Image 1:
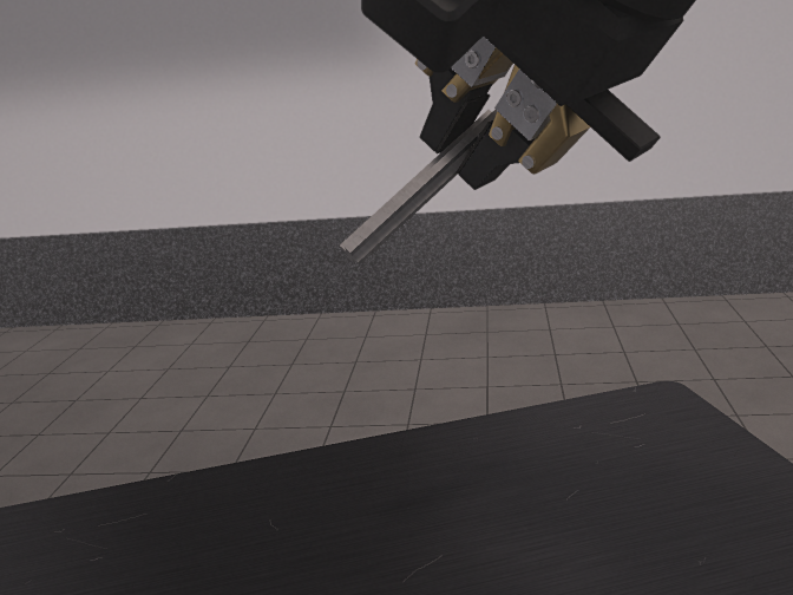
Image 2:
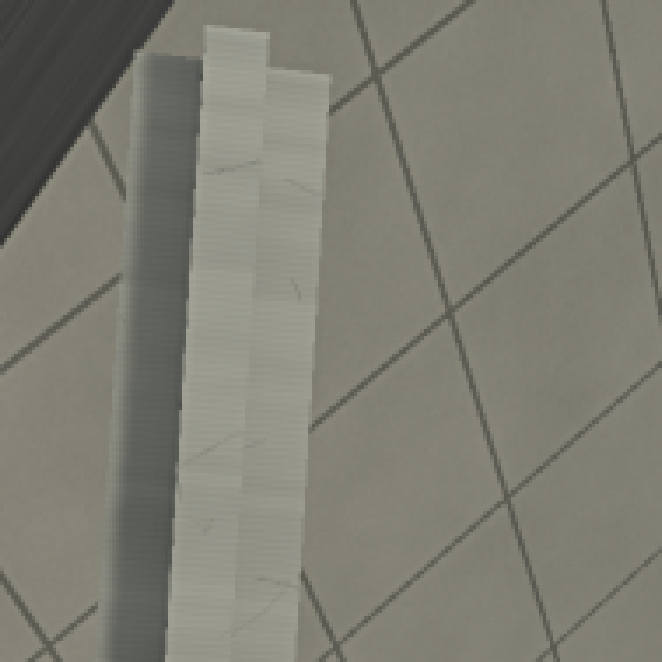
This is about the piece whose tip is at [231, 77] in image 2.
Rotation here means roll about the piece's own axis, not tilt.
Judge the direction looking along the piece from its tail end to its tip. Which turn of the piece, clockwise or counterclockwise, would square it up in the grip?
Counterclockwise

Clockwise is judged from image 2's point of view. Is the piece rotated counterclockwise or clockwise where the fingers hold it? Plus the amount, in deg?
Clockwise, 5°

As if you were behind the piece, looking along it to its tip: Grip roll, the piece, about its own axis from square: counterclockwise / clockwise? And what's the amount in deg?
Clockwise, 5°

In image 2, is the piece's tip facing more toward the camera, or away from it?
Away
